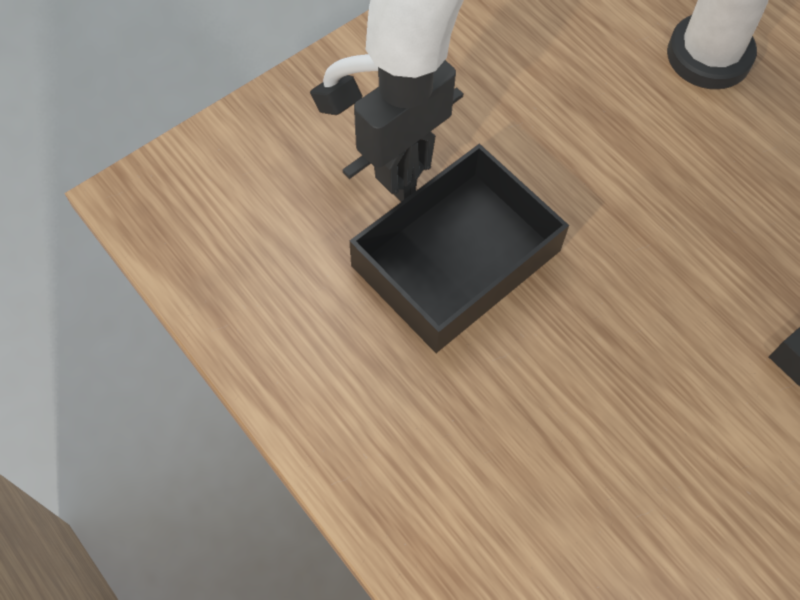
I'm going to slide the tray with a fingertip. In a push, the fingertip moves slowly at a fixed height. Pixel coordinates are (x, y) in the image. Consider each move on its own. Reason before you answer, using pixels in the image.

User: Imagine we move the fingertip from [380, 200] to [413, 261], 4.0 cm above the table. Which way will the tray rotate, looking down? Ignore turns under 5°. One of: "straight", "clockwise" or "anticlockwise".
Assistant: Center of mass: [457, 249]
Looking along the push, its line passes 4.8 cm right of the center of mass.
Pushing on the right turns it counterclockwise.
Answer: anticlockwise

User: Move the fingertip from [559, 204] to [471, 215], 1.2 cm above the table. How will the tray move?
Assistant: Center of mass: [457, 249]
Looking along the push, its line passes 3.8 cm right of the center of mass.
Pushing on the right turns it counterclockwise.
Answer: It slides, and turns counterclockwise by about 10° (seen from above).
